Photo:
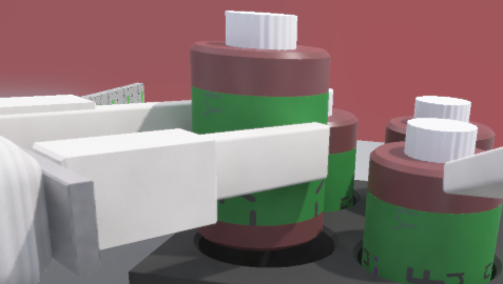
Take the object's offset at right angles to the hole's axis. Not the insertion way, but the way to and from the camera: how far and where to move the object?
3.9 mm closer to the camera

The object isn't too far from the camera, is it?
Yes, it is.

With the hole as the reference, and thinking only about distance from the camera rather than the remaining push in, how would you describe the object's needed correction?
Closer to the camera

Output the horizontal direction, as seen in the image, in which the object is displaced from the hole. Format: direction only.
left
